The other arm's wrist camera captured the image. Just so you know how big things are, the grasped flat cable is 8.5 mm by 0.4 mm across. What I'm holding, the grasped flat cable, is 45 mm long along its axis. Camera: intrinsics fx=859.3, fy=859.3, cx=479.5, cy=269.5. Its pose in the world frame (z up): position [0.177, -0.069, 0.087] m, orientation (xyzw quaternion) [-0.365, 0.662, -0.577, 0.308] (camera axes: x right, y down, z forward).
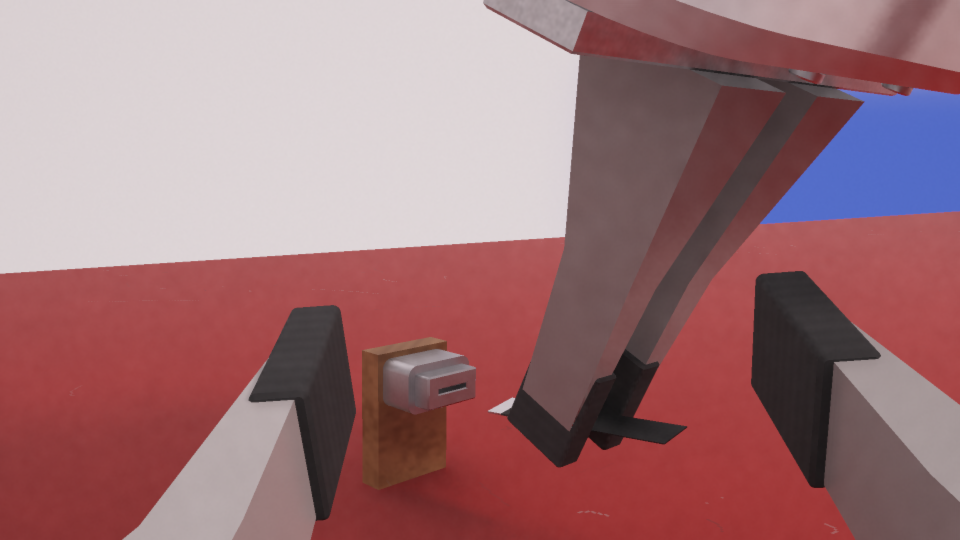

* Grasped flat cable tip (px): (500, 405)
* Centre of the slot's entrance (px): (453, 388)
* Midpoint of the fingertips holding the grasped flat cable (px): (563, 432)
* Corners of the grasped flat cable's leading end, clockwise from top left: (487, 411), (512, 397), (512, 399), (487, 412)
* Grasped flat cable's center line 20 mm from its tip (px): (570, 417)
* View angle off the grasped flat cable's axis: 48°
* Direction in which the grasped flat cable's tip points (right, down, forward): [-0.72, -0.02, 0.70]
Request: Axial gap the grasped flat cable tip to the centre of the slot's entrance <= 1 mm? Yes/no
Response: No
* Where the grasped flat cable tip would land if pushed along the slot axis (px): (441, 386)
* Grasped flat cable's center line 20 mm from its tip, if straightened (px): (568, 426)
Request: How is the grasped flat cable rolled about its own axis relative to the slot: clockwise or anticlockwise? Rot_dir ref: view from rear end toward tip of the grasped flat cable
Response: Anticlockwise
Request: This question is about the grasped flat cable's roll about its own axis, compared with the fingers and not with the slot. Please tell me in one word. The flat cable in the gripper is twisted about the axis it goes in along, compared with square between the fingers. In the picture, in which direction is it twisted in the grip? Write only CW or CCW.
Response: CCW
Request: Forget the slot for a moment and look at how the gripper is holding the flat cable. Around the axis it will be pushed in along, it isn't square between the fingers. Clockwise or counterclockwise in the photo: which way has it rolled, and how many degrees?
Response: counterclockwise, 9 degrees
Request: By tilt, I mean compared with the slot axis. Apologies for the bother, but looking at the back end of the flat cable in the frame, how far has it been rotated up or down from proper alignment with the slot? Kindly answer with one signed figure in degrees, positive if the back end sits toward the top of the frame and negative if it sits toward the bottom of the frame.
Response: +6°
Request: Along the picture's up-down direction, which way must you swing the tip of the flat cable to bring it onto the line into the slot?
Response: Upward
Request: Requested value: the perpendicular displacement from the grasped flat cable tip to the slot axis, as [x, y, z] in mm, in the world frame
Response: [0.8, -3.9, -1.2]
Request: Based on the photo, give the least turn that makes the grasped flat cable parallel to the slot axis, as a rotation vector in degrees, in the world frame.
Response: [1, -5, -1]
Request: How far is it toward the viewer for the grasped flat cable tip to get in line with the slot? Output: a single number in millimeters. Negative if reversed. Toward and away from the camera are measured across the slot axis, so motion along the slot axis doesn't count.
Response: -4
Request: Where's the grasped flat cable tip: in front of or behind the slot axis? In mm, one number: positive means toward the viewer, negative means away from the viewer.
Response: 4
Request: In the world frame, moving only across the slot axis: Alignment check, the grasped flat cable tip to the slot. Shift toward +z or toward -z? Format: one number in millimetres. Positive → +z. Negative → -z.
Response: -1
